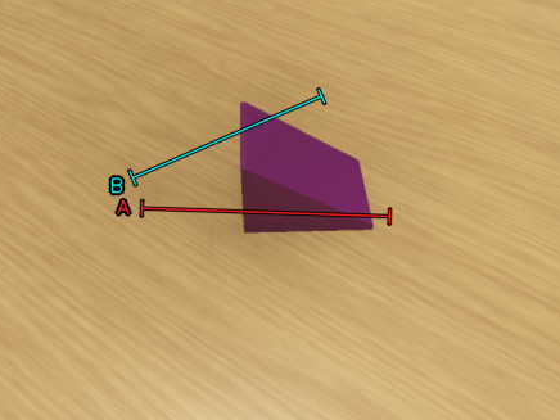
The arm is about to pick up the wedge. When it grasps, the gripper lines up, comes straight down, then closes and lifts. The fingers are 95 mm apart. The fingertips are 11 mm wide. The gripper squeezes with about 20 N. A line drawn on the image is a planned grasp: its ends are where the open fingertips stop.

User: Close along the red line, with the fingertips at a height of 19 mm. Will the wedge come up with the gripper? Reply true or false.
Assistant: false
